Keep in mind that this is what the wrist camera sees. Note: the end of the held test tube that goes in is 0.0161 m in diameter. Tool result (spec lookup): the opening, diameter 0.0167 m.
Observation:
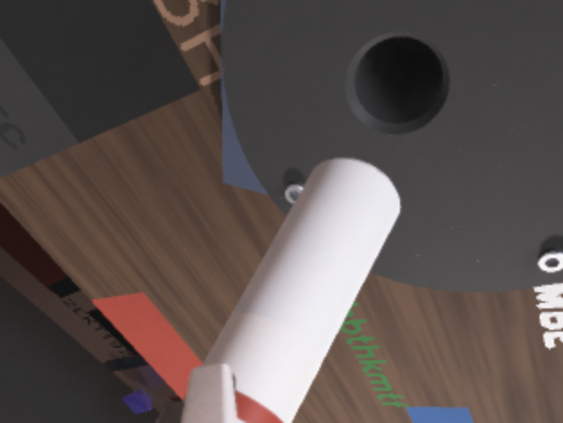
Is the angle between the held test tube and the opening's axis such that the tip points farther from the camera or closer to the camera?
closer

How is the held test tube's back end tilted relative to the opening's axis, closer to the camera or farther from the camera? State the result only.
farther

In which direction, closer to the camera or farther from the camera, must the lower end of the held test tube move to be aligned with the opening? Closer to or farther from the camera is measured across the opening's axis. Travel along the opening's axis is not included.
farther

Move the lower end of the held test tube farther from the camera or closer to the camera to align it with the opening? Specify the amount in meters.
0.0009 m farther

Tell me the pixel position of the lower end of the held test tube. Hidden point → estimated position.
[356, 191]

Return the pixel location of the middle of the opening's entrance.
[395, 86]

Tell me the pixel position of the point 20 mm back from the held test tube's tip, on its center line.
[303, 288]

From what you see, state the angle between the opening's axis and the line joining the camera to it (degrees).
32

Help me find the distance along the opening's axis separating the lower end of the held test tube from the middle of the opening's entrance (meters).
0.0313

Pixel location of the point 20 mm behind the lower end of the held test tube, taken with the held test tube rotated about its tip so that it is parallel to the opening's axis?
[319, 276]

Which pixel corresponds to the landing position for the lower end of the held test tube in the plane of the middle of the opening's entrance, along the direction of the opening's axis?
[402, 84]
